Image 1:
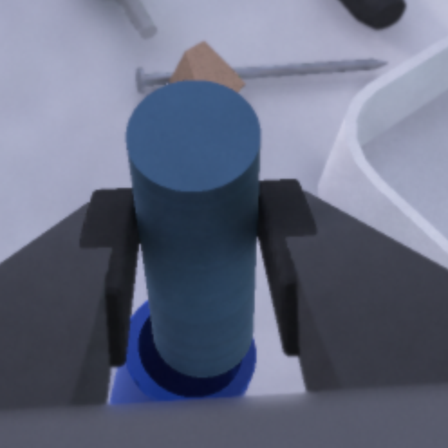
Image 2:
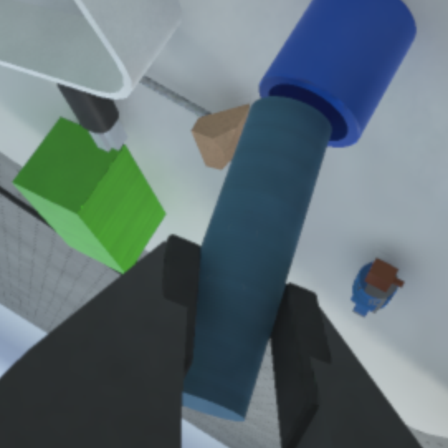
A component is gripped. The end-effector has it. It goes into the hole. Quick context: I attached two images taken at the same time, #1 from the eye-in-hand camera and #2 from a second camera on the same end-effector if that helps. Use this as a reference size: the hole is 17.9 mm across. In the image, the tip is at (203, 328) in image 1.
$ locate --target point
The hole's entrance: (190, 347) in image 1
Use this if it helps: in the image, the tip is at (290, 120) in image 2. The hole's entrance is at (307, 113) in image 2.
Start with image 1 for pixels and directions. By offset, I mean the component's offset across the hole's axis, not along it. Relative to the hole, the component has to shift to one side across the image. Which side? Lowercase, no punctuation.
left

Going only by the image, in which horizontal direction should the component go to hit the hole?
Leftward

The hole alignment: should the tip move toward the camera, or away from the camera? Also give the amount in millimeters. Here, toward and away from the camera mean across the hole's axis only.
toward, 3 mm

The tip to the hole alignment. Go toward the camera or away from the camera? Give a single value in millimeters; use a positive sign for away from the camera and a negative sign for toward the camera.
-3

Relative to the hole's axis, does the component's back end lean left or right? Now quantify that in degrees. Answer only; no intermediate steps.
left, 9°

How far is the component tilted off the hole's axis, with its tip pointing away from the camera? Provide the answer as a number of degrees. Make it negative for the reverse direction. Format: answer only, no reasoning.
+8

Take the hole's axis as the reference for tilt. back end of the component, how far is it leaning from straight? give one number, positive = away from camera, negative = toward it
-8°
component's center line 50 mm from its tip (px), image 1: (195, 167)
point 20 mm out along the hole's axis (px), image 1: (210, 283)
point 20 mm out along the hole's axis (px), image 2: (259, 194)
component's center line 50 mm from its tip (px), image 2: (211, 360)
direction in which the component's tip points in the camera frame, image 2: [0.30, -0.86, 0.42]
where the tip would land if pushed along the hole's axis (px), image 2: (295, 112)
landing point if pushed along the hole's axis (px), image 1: (201, 334)

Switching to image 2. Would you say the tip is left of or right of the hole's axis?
left

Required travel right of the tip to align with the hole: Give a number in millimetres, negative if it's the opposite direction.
+2

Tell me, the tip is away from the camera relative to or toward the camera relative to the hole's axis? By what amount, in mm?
away, 2 mm

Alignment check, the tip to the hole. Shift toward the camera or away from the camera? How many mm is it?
toward, 2 mm
